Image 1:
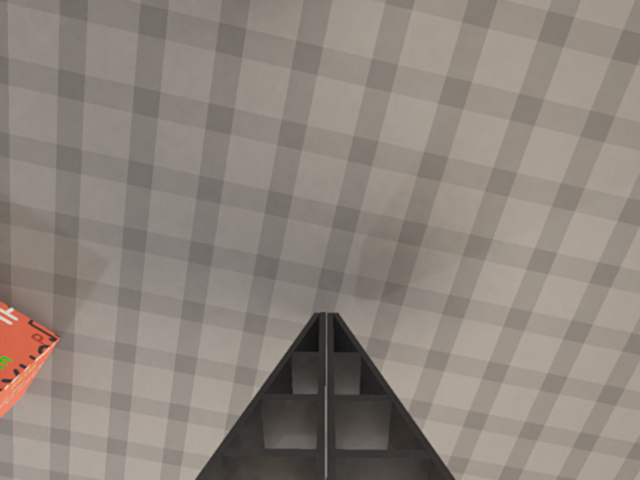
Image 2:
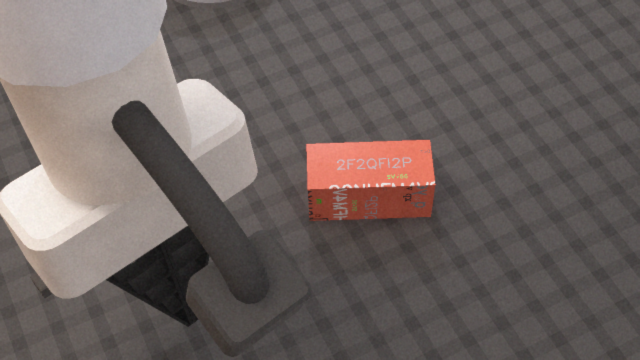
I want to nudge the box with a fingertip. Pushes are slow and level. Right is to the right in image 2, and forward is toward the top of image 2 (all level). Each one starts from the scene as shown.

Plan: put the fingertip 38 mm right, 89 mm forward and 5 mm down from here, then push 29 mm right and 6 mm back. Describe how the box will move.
It slides along with almost no turn.

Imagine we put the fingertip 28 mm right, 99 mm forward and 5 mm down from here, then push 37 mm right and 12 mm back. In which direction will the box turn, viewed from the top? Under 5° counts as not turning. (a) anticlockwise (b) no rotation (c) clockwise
b

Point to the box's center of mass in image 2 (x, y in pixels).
(369, 180)

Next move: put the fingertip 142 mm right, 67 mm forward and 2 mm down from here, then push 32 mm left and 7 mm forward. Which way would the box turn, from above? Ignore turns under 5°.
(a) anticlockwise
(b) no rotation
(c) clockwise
b

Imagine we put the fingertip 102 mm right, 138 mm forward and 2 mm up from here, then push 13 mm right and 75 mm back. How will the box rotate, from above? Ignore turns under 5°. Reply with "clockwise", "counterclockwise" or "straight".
clockwise
